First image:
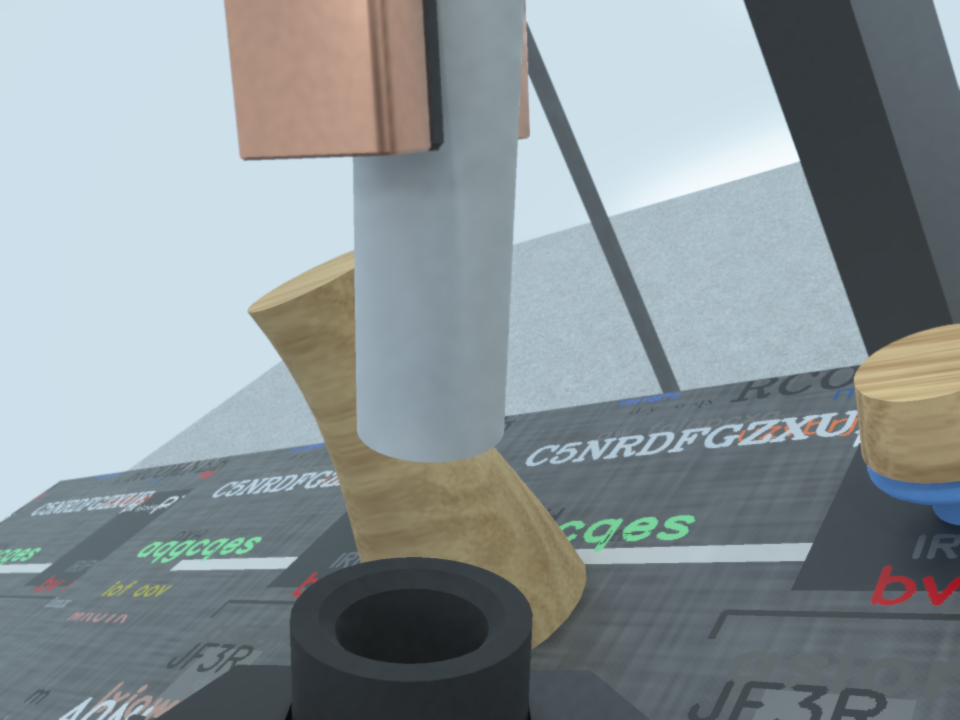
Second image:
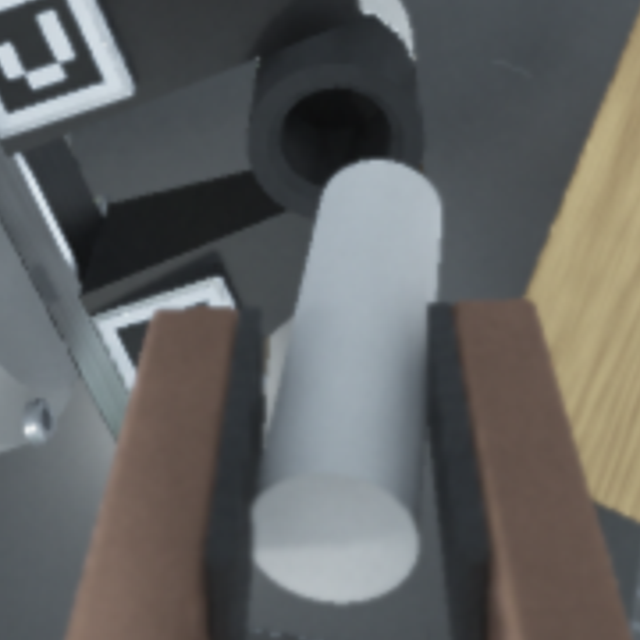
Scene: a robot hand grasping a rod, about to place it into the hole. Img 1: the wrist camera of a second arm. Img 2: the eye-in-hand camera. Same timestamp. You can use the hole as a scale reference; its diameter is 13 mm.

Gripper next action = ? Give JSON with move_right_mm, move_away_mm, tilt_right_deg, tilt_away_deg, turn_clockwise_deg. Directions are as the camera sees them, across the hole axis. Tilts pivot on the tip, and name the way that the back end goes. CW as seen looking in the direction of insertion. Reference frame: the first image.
{"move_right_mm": -1.3, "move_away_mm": -4.4, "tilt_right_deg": 0, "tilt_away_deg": 7, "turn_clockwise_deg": 0}
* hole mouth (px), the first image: (412, 611)
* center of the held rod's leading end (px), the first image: (430, 427)
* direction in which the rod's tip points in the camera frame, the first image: [-0.03, 0.92, 0.38]
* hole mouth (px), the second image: (335, 144)
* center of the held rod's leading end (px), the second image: (380, 212)
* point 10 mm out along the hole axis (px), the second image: (335, 191)
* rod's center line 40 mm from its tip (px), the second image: (331, 538)
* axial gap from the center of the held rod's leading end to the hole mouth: 14.9 mm
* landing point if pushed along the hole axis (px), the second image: (376, 141)
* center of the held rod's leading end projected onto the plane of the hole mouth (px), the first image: (428, 586)

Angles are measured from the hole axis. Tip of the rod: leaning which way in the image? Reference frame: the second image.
Right

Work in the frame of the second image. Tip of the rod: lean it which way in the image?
Left

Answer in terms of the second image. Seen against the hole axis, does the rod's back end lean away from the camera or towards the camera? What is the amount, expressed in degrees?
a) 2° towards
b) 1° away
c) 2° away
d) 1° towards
c
